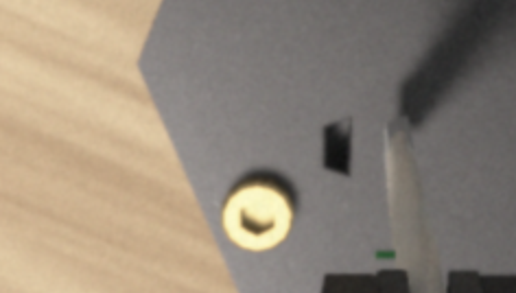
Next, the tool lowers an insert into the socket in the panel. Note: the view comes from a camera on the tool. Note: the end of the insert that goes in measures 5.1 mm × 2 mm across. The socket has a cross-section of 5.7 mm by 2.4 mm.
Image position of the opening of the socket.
[337, 147]
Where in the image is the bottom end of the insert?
[395, 140]
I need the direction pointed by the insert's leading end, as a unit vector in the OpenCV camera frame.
[-0.03, -0.39, 0.92]
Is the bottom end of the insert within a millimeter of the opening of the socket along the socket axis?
no
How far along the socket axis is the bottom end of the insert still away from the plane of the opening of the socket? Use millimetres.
4.1 mm
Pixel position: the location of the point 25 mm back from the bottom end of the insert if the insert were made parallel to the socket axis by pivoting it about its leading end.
[420, 233]
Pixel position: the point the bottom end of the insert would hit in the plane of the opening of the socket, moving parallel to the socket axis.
[392, 127]
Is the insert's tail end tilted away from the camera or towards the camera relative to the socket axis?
away
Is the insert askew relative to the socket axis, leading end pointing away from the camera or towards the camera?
towards
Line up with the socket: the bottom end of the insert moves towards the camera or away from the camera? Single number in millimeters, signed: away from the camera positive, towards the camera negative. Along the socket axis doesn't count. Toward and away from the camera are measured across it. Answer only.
+0.8
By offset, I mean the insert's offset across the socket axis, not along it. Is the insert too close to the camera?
Yes.
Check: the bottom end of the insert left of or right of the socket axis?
right
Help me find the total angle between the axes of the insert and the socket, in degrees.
7 deg
